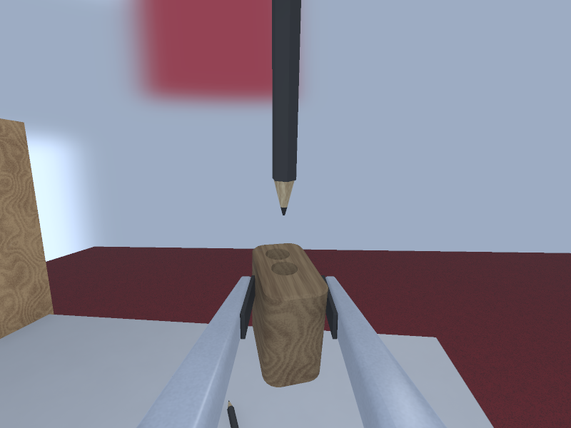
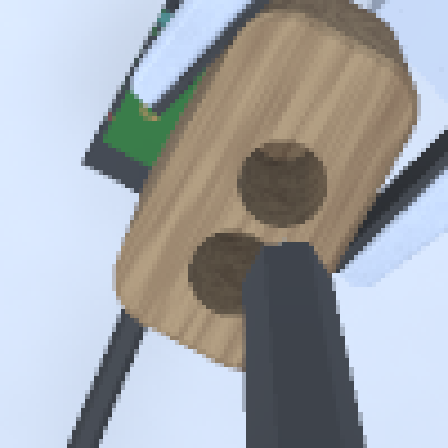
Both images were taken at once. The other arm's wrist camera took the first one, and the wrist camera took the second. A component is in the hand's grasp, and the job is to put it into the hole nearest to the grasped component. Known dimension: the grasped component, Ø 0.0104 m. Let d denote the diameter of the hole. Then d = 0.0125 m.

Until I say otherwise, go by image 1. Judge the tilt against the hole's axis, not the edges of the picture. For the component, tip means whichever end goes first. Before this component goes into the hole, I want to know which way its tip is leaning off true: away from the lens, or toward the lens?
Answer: Away from the lens
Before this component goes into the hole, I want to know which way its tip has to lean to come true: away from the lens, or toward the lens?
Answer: Toward the lens
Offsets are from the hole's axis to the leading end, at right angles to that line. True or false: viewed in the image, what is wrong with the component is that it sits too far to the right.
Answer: False
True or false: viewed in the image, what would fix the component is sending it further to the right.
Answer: True
